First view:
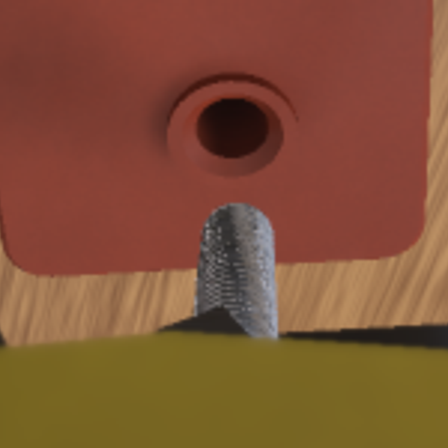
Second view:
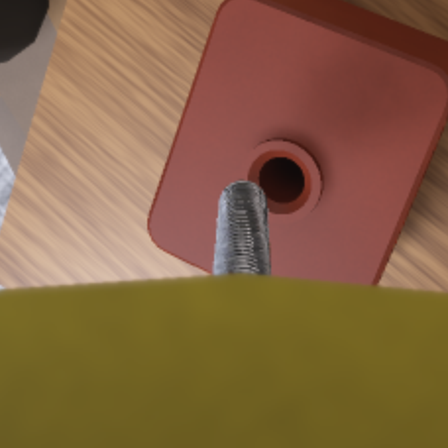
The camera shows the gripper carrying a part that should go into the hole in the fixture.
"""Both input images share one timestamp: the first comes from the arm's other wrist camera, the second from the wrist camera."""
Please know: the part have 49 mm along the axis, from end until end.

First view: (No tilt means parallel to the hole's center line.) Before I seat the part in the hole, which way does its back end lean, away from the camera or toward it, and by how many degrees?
Toward the camera, by 18 degrees.
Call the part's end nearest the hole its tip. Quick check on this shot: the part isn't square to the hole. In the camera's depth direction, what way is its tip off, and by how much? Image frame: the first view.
Away from the camera, 18°
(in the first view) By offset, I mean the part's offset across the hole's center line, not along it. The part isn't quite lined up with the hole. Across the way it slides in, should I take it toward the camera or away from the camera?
toward
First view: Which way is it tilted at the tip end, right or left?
right
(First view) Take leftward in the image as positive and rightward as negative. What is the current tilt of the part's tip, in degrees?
-2°
